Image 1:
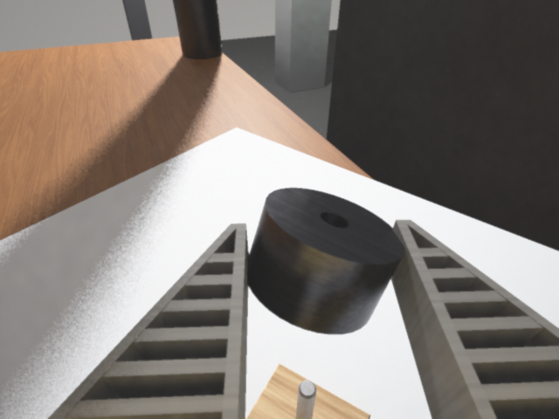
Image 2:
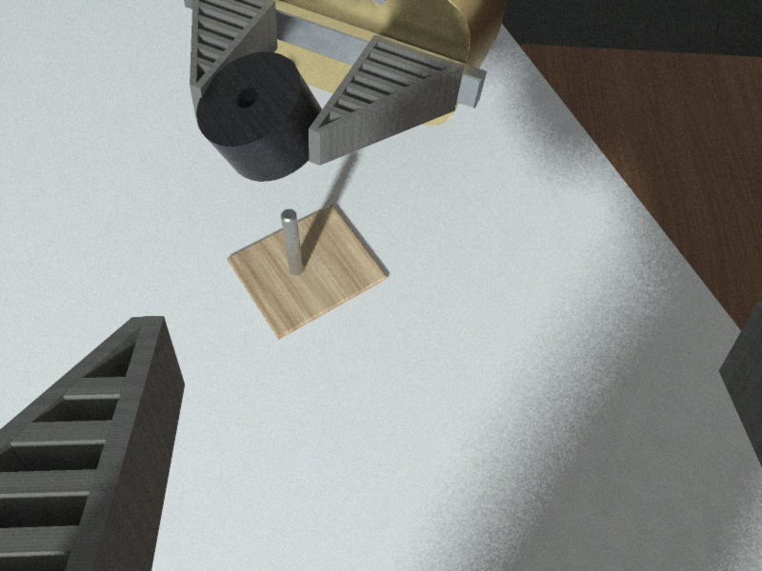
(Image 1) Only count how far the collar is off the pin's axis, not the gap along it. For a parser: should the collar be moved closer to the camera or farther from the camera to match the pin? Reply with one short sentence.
It should be moved closer to the camera.
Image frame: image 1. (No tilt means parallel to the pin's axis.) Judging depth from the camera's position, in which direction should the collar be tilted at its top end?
Toward the camera's position
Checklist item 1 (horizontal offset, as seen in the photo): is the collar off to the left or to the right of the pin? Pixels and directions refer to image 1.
Left
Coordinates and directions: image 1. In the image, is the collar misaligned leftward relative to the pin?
Yes
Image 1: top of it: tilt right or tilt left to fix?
left
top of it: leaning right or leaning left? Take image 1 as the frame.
right
